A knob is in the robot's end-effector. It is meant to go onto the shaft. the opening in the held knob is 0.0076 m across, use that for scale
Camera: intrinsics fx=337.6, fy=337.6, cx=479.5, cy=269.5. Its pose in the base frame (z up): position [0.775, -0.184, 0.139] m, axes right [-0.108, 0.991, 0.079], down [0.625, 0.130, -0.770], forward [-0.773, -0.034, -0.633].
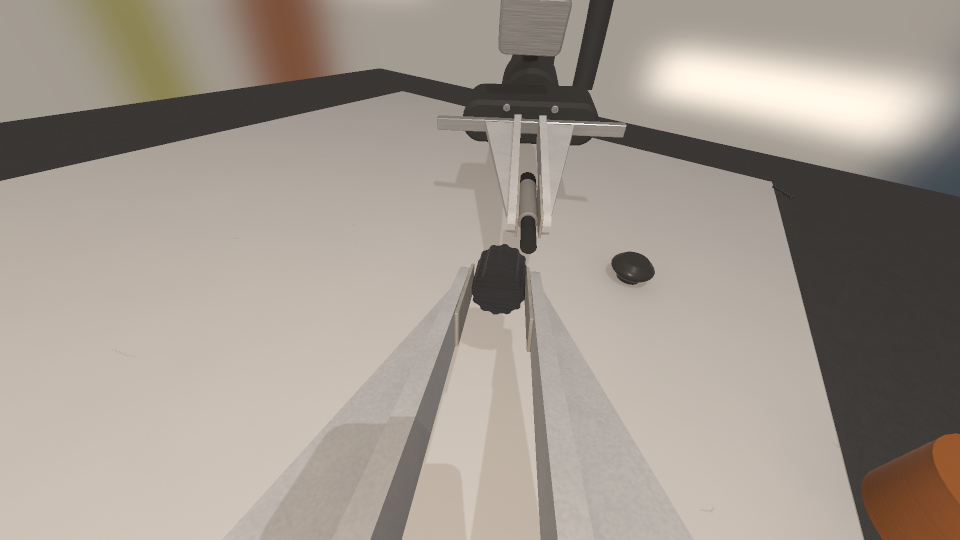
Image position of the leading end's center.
[502, 264]

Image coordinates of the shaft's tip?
[528, 247]

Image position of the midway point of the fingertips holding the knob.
[499, 278]

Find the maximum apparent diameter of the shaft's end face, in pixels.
17 px

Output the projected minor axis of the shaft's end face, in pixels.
14 px

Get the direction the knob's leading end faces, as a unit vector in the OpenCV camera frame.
[0.15, -0.58, 0.80]

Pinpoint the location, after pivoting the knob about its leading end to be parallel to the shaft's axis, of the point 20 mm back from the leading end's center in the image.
[499, 294]

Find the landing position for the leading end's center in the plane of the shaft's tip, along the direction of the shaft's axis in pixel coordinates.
[503, 255]

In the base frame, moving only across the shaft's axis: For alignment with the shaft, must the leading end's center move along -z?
no

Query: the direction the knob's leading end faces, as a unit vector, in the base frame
[-1.00, 0.04, -0.04]

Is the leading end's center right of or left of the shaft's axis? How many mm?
left, 11.0 mm

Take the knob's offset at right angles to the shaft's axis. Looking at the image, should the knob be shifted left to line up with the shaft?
No

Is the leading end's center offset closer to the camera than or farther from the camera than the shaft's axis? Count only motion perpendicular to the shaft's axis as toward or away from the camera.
farther

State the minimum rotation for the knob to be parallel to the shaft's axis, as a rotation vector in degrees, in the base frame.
[0, 0, 2]
